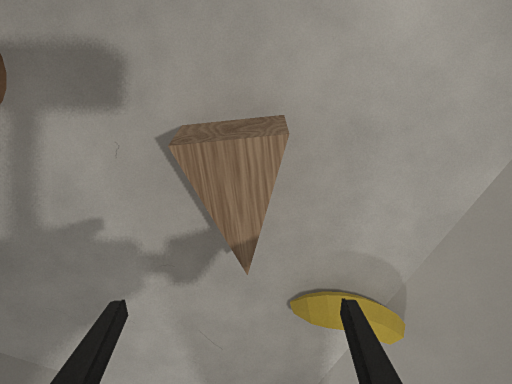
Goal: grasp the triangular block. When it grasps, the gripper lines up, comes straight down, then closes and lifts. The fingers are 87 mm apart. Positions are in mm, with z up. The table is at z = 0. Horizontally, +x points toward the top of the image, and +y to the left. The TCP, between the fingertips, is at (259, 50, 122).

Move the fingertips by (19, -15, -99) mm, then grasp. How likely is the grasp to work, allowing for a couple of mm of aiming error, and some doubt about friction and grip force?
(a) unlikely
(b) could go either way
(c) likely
b

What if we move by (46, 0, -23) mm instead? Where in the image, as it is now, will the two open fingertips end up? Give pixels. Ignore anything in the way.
(127, 180) and (340, 178)

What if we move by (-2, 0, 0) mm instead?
(127, 310) and (340, 308)

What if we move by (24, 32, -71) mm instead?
(103, 182) and (260, 181)

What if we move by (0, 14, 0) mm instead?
(91, 307) and (305, 305)

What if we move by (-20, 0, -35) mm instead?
(154, 288) and (322, 287)

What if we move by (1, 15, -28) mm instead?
(114, 262) and (297, 261)

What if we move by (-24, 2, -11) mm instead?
(138, 328) and (326, 327)
